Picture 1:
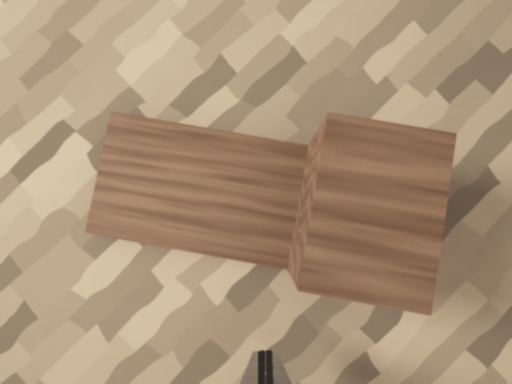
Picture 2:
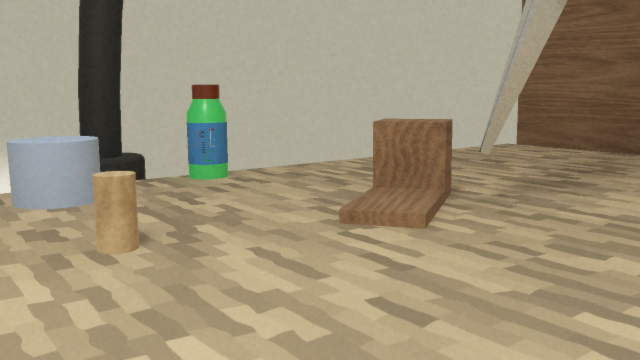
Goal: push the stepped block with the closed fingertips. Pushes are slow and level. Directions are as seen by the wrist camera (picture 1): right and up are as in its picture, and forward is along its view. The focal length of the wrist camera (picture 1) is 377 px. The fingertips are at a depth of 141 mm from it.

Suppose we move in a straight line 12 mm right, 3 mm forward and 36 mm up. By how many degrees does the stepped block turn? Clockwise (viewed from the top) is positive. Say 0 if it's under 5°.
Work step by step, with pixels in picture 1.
The push goes from (265, 357) to (296, 259).
In picture 1, it goes mostly up.
The center of mass is at (308, 206). Projected to the push's height, it's at (313, 204).
The push's line passes through the center of mass.
Pushing up, through the center of mass, slides it with almost no turn.
Answer: 0

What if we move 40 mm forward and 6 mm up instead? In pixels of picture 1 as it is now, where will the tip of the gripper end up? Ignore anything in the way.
(263, 307)

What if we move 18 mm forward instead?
(264, 338)

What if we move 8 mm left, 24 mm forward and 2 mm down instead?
(246, 338)
